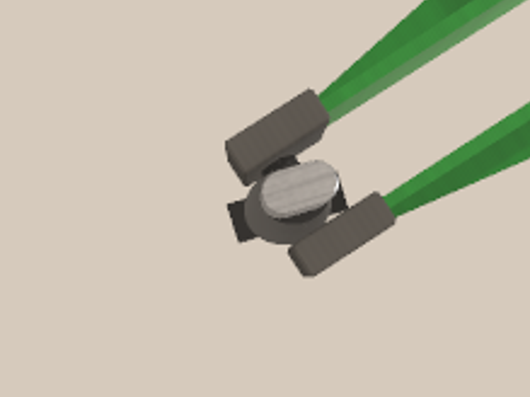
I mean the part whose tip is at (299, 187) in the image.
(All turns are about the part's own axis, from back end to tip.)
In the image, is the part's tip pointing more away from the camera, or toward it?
Toward
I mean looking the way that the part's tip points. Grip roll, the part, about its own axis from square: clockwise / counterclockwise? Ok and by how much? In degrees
Counterclockwise, 16 degrees
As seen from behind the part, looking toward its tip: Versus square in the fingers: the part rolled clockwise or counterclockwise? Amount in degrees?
Counterclockwise, 16 degrees
